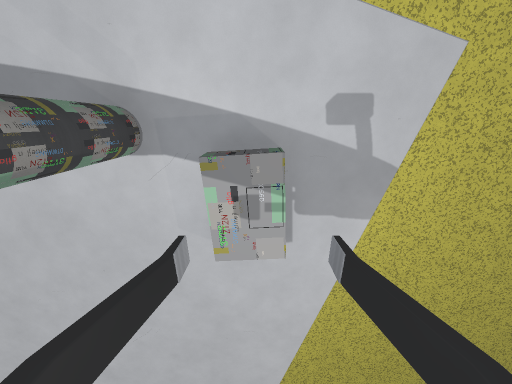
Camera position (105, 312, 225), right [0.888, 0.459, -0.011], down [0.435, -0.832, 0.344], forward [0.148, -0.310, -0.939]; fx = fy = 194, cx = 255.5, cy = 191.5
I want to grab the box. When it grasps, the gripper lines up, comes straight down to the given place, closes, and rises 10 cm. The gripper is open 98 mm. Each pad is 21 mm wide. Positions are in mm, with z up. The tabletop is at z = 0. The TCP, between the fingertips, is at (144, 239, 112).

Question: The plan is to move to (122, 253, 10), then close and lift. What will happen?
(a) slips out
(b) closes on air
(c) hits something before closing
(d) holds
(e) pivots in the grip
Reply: d

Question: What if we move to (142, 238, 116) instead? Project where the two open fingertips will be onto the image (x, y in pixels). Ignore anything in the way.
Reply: (183, 251) and (329, 252)

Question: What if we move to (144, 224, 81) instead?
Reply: (194, 238) and (307, 238)
